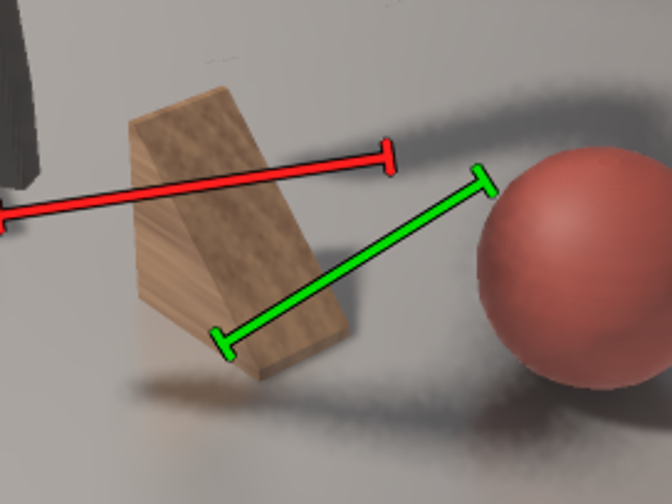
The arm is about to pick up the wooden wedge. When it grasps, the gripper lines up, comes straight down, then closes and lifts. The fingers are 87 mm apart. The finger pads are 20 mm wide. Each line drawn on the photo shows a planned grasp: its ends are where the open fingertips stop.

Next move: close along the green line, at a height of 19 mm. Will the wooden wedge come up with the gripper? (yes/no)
no
